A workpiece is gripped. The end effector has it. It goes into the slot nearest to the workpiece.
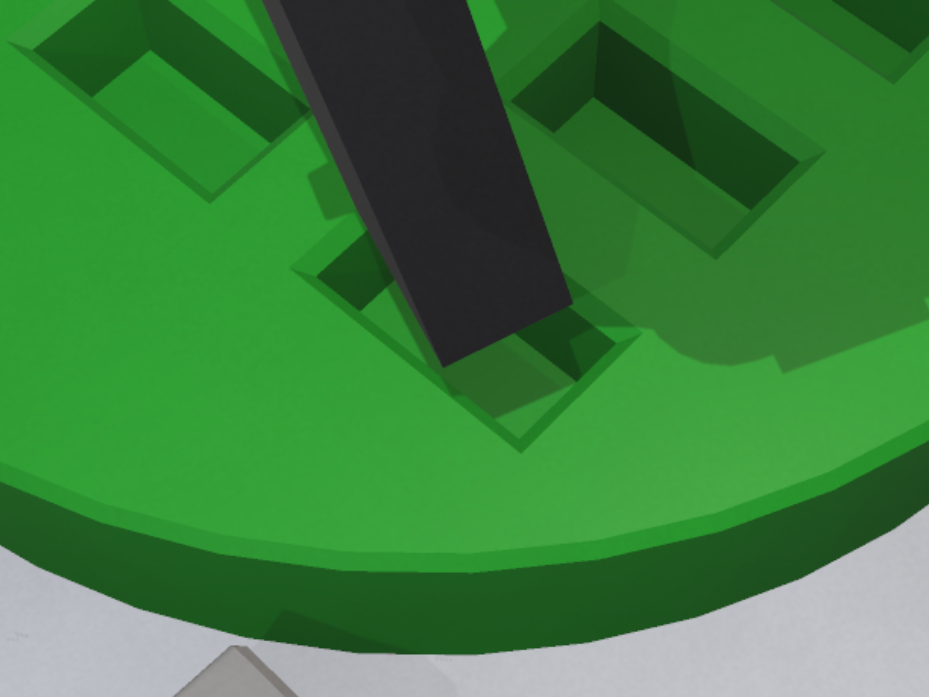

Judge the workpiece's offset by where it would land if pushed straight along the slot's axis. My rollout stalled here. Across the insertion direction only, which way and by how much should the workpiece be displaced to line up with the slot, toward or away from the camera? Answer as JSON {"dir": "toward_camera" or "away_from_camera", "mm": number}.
{"dir": "toward_camera", "mm": 1}

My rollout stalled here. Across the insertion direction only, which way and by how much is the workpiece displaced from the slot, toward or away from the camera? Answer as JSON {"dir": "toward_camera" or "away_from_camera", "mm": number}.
{"dir": "away_from_camera", "mm": 1}

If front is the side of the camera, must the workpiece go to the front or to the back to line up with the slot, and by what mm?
To the front, 1 mm.

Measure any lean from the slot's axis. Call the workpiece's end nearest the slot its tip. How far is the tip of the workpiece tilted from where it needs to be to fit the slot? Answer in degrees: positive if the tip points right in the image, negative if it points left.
+15.8°

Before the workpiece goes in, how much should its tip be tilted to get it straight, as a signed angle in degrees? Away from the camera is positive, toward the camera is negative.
+14.0°

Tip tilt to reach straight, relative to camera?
14.0° away from the camera.

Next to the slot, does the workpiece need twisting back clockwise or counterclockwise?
counterclockwise

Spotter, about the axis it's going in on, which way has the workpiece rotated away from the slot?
Clockwise
